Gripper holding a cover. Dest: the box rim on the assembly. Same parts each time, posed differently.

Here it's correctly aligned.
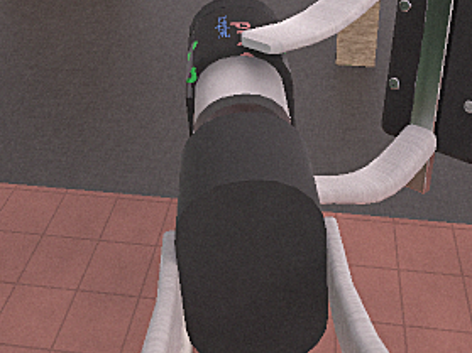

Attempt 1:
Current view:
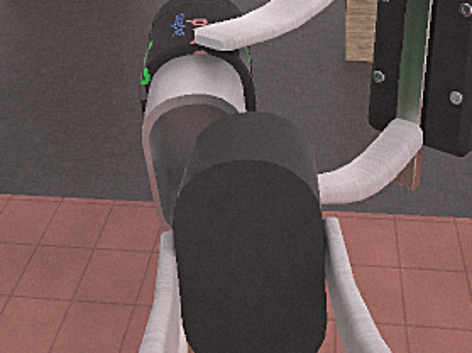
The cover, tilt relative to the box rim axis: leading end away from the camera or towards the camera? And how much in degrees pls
9° away
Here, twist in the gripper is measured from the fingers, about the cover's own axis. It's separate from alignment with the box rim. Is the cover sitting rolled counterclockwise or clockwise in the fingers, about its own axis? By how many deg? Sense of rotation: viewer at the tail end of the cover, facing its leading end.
0°
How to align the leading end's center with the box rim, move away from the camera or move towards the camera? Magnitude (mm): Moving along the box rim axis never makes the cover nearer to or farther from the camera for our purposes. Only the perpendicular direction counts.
6 mm towards
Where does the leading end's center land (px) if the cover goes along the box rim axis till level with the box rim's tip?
[253, 194]

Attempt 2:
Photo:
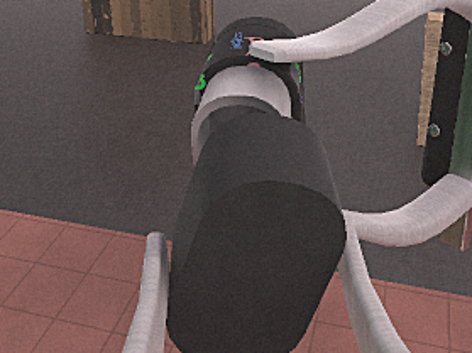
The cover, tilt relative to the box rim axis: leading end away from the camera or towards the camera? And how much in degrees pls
5° towards
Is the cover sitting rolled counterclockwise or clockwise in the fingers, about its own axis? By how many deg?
22° clockwise
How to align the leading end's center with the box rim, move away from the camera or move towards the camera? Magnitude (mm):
1 mm away
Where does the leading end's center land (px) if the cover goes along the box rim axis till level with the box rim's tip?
[252, 175]

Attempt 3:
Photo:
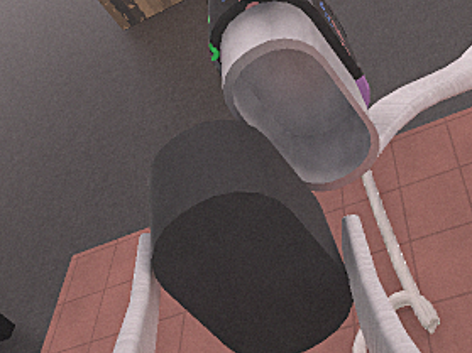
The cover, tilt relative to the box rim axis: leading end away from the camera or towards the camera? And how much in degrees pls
1° towards
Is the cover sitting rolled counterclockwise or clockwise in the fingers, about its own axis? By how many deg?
29° counterclockwise
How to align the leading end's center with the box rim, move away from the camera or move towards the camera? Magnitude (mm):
17 mm towards
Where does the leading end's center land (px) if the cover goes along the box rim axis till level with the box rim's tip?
[239, 194]

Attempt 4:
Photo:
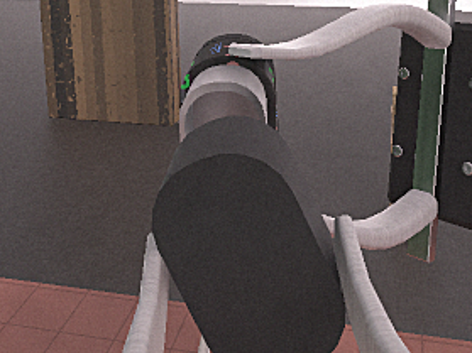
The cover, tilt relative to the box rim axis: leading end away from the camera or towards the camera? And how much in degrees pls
0°
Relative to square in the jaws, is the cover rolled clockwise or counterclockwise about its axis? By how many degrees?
21° counterclockwise
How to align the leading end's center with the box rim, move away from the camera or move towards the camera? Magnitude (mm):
1 mm towards
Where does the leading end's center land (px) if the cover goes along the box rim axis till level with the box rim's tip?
[255, 163]

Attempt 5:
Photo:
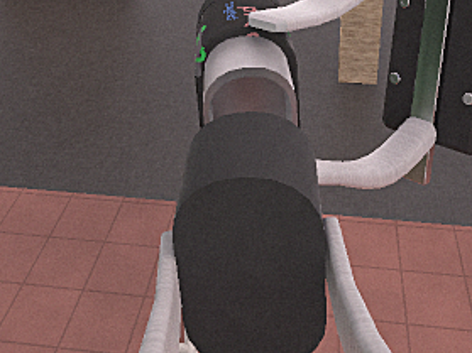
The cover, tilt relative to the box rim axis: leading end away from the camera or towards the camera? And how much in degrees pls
0°
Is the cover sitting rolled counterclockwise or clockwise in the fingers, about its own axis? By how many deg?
0°
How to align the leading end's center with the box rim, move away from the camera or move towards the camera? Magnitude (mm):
2 mm towards
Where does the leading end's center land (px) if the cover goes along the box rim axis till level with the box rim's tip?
[249, 150]

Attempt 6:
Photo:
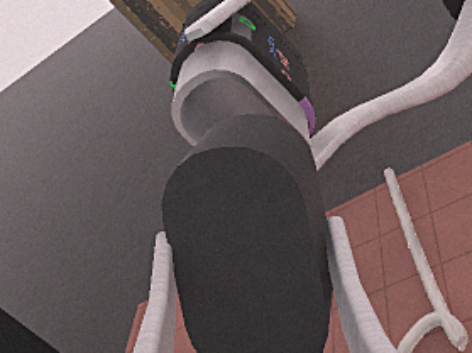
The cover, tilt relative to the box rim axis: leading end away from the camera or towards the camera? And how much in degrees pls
13° away
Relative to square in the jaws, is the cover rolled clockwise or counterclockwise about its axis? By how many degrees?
7° counterclockwise
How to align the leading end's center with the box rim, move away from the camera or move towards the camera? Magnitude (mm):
5 mm towards
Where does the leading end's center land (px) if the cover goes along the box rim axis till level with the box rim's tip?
[260, 154]
